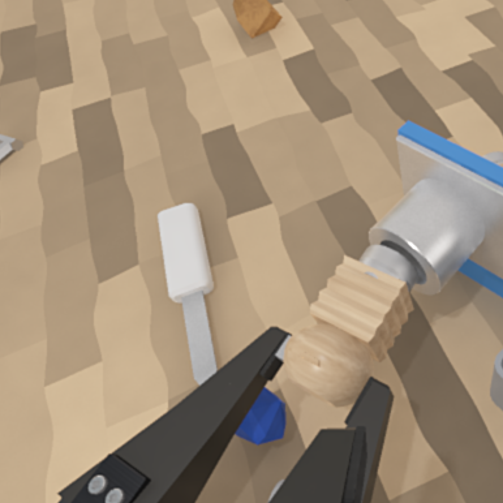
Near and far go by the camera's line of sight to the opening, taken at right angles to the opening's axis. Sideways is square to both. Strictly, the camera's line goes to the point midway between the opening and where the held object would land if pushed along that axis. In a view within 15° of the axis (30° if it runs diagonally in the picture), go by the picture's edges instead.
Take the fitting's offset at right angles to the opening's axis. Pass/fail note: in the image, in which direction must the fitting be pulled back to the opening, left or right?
Right
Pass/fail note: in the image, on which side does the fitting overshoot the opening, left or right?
Left
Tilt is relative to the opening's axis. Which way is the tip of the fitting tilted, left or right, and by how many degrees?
Left, 11 degrees
